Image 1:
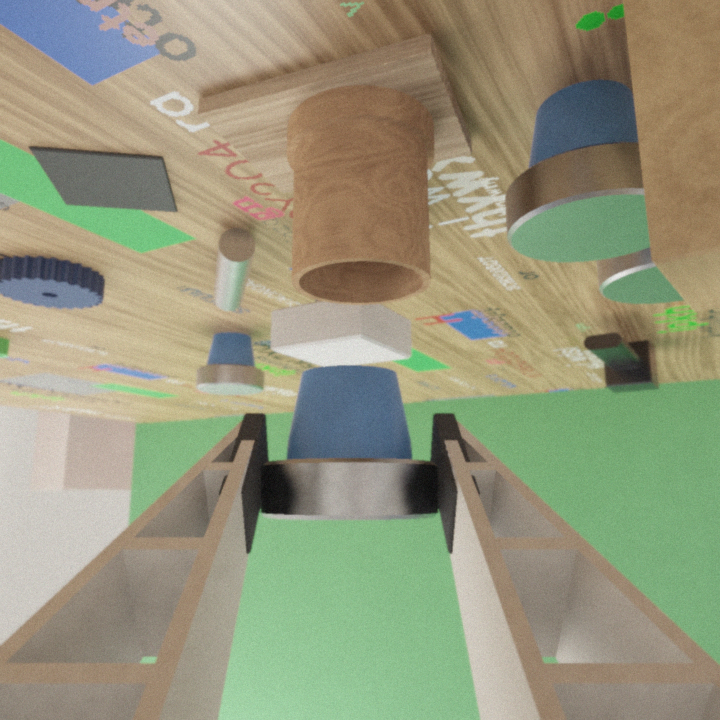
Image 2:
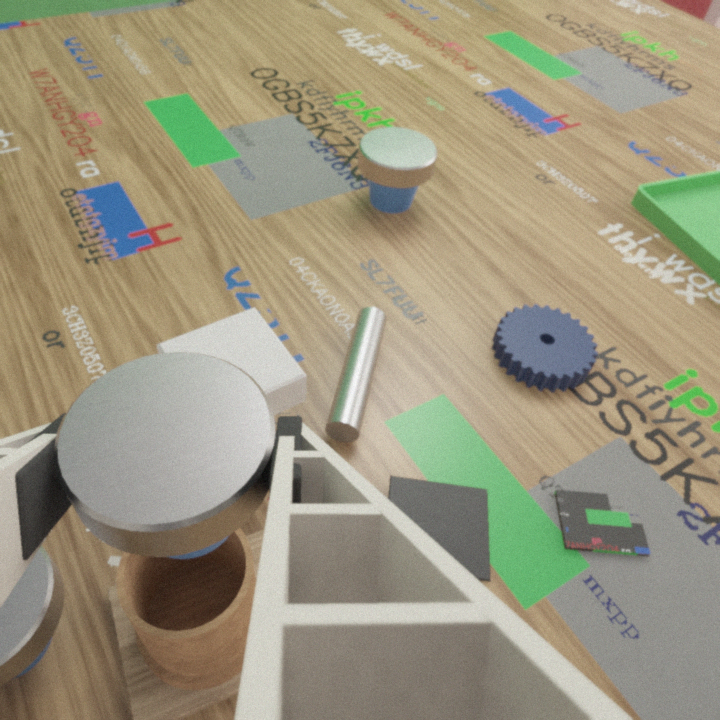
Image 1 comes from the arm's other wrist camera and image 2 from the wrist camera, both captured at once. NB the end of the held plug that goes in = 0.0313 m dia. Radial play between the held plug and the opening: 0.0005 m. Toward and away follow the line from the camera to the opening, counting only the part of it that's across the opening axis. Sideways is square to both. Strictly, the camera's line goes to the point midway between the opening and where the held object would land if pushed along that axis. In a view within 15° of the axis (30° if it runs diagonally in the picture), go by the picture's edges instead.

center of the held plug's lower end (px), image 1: (349, 374)
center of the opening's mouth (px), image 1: (361, 284)
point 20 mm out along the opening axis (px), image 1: (361, 359)
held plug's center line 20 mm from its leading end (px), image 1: (349, 452)
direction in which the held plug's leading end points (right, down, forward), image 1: [0.00, -0.98, 0.21]
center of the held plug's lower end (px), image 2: (189, 510)
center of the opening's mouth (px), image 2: (185, 568)
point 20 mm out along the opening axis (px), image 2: (175, 536)
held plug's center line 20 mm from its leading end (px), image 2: (177, 469)
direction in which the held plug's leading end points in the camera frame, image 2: [-0.07, 0.65, 0.75]
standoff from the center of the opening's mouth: 22.9 mm
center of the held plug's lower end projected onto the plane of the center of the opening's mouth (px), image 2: (199, 549)
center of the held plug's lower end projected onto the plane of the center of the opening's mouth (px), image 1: (349, 290)
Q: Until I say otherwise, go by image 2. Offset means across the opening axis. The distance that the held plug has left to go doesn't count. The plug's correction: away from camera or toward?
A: Toward the camera.
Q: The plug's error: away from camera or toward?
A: Away from the camera.
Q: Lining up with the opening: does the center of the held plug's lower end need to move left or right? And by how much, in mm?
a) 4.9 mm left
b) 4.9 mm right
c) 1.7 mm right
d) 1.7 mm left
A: a
